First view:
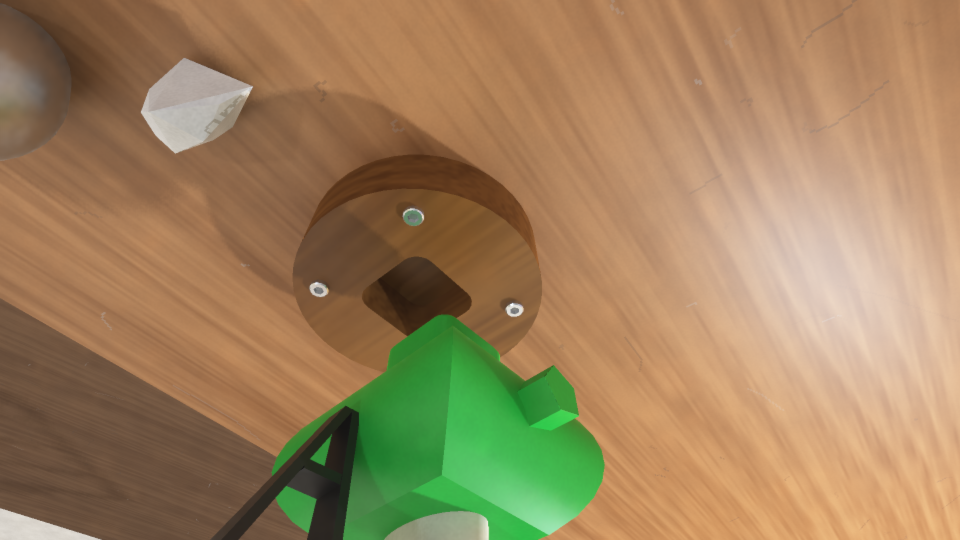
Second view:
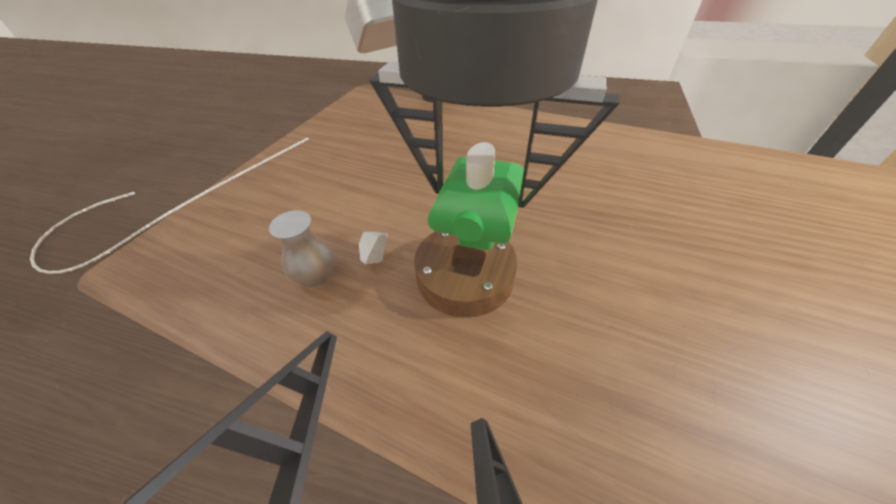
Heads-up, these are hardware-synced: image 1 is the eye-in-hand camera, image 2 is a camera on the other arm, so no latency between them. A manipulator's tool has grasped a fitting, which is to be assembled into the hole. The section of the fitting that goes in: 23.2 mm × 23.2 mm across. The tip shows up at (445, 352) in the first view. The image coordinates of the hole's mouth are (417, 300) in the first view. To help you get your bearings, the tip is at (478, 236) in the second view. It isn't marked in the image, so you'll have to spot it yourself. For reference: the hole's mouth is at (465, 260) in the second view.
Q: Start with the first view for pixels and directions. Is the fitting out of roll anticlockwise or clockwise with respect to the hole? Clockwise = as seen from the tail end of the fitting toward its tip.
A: anticlockwise

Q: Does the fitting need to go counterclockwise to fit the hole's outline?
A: No

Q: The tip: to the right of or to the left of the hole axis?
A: right

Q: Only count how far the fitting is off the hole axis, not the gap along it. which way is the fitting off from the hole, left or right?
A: right
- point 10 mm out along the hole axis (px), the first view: (414, 323)
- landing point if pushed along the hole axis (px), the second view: (476, 256)
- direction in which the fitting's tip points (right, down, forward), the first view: [-0.01, -0.61, 0.79]

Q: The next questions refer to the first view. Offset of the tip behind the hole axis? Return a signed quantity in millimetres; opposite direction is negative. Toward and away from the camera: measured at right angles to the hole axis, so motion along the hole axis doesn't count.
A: 0.1

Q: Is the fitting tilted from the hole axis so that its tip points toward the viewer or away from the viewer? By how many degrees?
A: 0°
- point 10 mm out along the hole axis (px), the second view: (465, 250)
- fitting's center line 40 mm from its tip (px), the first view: (435, 494)
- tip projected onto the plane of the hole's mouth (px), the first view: (447, 303)
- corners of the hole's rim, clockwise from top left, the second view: (453, 243), (488, 251), (478, 278), (441, 269)
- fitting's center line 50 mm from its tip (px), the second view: (480, 173)
